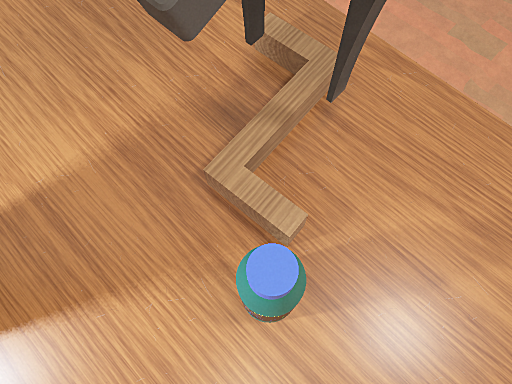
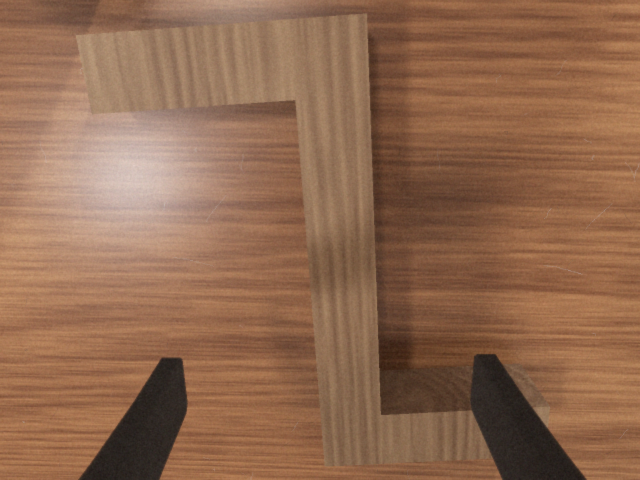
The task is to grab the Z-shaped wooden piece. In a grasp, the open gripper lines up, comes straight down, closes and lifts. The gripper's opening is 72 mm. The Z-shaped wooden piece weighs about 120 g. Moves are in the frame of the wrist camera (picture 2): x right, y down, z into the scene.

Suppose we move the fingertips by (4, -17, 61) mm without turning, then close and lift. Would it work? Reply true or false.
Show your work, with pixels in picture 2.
Open fingertips: (240, 288) and (431, 285)
Their height above the table: 19 mm
Way in: clear.
The fingers overlap it by 11 mm from their tips.
Width at the pads: 23 mm
Once gripped, the pads press on it head-on.
Weight: about 120 g
Center of mass: (341, 259), 9 mm horizontally from the middle of where it's gripped
The pads can hold that.
Answer: true

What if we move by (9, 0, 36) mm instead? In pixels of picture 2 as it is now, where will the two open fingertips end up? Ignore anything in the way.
(244, 350) and (466, 348)

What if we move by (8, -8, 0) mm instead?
(215, 348) and (502, 345)
